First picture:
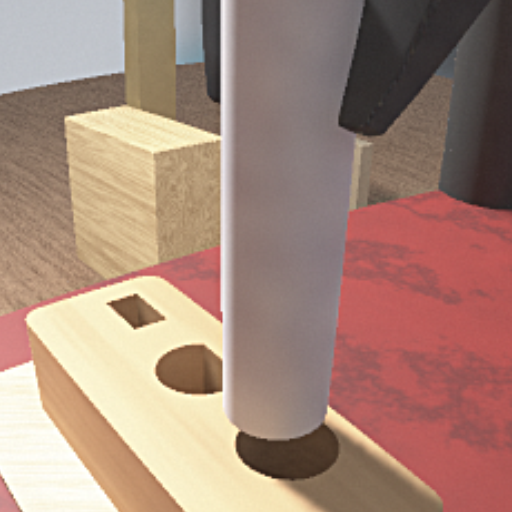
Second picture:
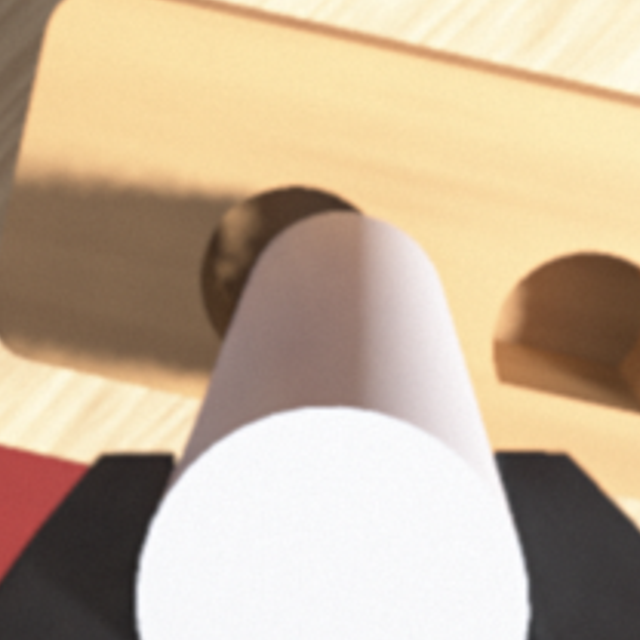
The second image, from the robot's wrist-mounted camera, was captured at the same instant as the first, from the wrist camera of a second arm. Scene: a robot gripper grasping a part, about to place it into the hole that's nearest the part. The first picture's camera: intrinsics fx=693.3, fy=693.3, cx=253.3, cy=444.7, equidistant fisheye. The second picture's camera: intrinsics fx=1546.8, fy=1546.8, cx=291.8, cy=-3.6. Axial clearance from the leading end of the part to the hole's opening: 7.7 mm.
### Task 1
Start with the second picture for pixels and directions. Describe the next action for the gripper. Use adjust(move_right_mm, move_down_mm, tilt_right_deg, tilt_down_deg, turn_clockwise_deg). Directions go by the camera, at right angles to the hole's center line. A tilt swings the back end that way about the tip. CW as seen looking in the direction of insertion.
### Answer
adjust(-6.1, -2.2, 2, 3, 0)
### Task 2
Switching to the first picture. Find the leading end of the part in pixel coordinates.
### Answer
(275, 404)
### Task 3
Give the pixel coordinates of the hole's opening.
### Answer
(287, 444)
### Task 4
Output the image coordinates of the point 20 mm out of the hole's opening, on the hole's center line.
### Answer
(292, 375)
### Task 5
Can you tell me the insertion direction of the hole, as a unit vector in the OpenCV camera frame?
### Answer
[-0.03, 0.76, 0.65]
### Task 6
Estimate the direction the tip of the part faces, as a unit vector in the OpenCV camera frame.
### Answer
[-0.02, 0.73, 0.69]
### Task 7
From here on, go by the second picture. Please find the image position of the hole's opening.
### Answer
(296, 280)
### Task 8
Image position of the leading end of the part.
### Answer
(344, 311)
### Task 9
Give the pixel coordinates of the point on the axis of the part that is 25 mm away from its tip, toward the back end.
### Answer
(342, 356)
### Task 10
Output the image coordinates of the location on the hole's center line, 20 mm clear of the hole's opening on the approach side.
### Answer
(294, 318)
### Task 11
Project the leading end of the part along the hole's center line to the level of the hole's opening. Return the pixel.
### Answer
(342, 297)
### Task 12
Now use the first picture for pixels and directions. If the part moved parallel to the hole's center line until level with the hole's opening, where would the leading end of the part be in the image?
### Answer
(273, 429)
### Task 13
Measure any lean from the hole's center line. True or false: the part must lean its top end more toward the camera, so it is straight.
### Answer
False
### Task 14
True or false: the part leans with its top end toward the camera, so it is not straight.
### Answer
True
